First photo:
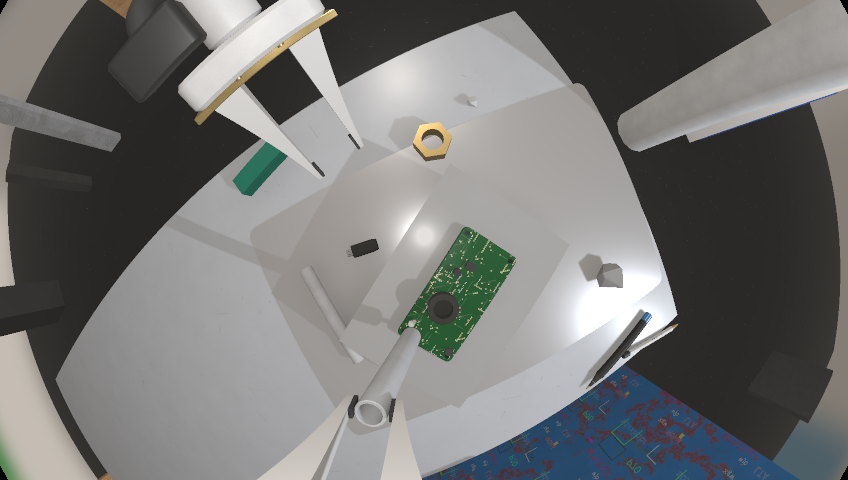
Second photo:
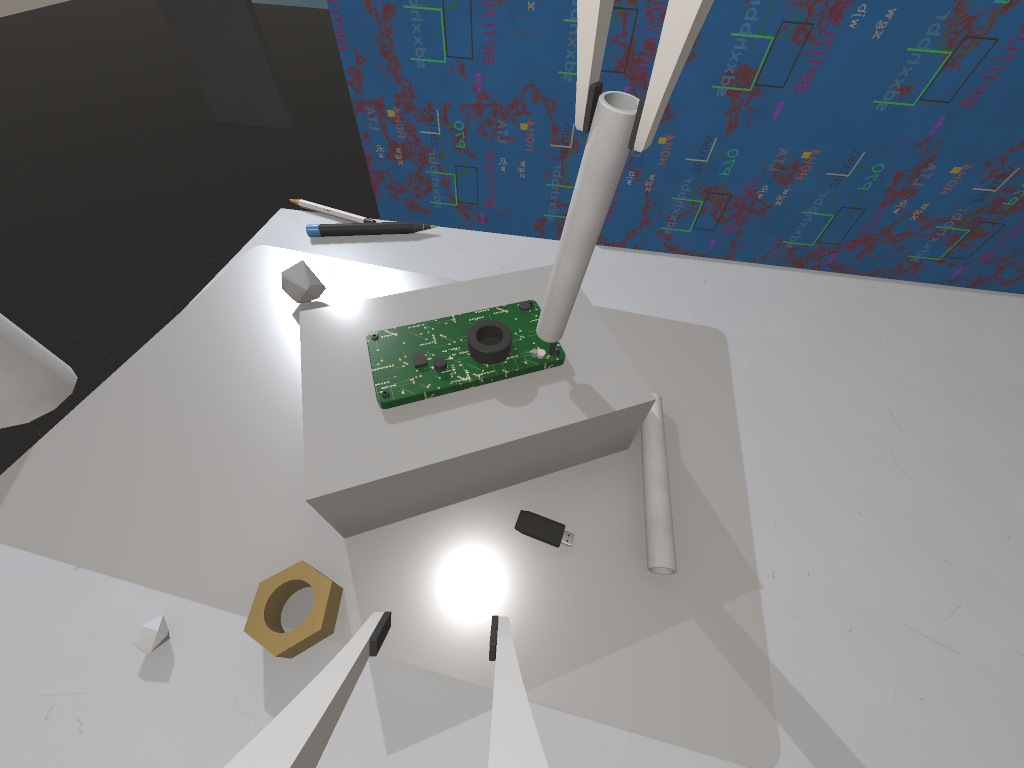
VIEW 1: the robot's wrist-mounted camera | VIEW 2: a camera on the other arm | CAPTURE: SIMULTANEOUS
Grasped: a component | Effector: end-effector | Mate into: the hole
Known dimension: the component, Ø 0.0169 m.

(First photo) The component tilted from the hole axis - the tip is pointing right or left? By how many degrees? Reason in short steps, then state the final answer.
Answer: Tip at (411, 336)
50 mm back along its center line: (400, 357)
If it were straight, that would be at (408, 358)
The difference has a component of 8.3 px left
At about 1.38 px/mm, that's 8.3 / 1.38 = 6.0 mm
Its tail end leans asin(6.0 / 50) = 7° that way, so its tip points right
So: 7° right
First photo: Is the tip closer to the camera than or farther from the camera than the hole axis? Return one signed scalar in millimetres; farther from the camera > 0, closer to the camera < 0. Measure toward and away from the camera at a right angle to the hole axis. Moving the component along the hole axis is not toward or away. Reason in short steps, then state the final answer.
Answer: The first photo: tip at (411, 336), hole at (443, 309)
The second photo: tip at (549, 331), hole at (489, 335)
Let g be the gap along the axis, d the offset away from the first photo's camera, and s the offset to the right in the first photo
s ≈ -28.9 mm
In the first photo it looks 16.5 mm out along the axis: 0.25 g + 0.94 d + 0.21 s = 16.5
In the second photo it looks 1.7 mm out along the axis: 0.7 g + 0.56 d + 0.46 s = 1.7
Solving: g = 2.8 mm, d = 23.3 mm
So: 23.3
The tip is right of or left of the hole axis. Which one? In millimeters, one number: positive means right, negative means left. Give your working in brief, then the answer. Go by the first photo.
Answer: Tip at (411, 336), hole at (443, 309)
Gap along the axis ≈ 2.9 mm
Pushed straight in, it lands at (411, 335)
Its miss has a component of 32.7 px left
Scale that way ≈ 1.13 px/mm
Offset = 32.7 / 1.13 = 28.9 mm
So: -28.9
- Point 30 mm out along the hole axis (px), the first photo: (445, 318)
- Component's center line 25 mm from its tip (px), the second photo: (558, 303)
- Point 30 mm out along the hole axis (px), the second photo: (489, 297)
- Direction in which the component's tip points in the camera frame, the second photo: [-0.13, 0.54, 0.83]
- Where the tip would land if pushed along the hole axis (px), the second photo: (549, 335)
